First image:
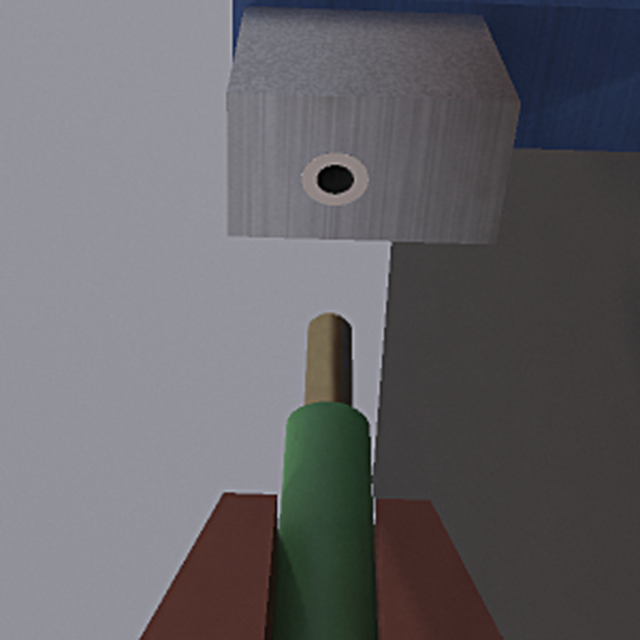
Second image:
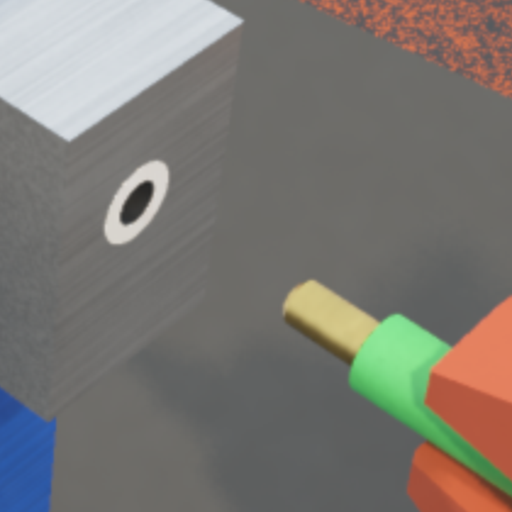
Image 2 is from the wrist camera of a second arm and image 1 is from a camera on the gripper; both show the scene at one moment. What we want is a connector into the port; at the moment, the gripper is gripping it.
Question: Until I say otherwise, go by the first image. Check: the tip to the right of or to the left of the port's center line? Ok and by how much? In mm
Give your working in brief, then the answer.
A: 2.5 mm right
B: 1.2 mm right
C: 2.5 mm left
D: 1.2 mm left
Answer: Tip at [329, 322], port at [335, 179]
Gap along the axis ≈ 22.3 mm
Pushed straight in, it lands at [327, 179]
Its miss has a component of 7.3 px left
Scale that way ≈ 6.3 px/mm
Offset = 7.3 / 6.3 = 1.2 mm
Answer: D
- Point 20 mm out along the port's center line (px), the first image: [338, 304]
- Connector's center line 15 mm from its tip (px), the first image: [327, 474]
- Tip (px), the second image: [295, 298]
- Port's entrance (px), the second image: [136, 202]
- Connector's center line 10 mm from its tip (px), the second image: [369, 347]
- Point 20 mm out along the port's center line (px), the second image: [277, 294]
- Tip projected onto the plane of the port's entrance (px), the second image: [137, 195]
